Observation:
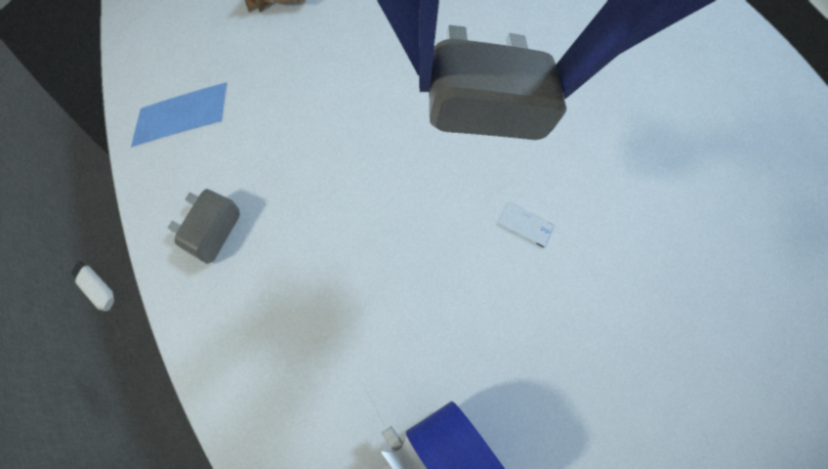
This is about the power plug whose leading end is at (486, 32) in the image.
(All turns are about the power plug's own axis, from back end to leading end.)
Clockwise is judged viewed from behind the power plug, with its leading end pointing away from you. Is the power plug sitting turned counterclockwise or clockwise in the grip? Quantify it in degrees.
6° clockwise
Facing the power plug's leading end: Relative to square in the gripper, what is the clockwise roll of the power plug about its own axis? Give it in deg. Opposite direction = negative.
-6
